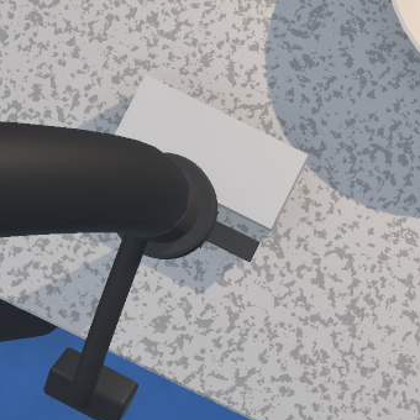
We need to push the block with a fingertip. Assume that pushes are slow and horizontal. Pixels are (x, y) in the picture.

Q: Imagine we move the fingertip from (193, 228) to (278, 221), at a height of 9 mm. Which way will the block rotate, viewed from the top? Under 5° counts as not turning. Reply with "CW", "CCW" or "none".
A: CCW
